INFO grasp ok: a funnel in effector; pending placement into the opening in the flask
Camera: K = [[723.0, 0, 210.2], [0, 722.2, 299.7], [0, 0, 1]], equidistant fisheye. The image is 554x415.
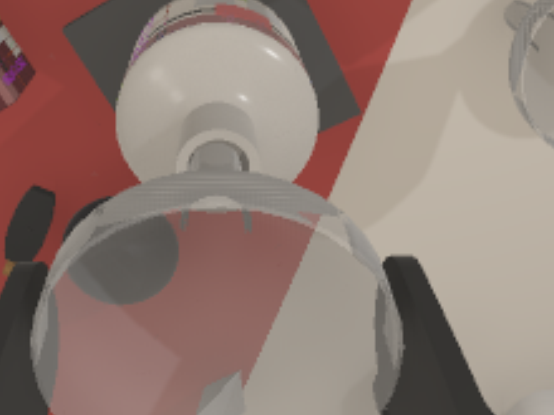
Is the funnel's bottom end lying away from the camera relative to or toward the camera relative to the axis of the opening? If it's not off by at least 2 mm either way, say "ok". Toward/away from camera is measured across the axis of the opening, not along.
Toward

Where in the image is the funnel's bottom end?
[215, 165]

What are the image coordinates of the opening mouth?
[218, 168]

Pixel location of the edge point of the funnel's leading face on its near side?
[215, 142]

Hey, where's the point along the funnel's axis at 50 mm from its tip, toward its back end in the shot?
[216, 288]

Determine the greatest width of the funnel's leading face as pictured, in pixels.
49 px

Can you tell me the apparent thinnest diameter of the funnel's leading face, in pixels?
44 px

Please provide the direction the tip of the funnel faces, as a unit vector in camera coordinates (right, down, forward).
[0.00, -0.59, 0.81]

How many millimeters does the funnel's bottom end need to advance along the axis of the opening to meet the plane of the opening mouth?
12.0 mm

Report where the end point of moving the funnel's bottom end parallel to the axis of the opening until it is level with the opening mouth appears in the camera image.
[215, 145]
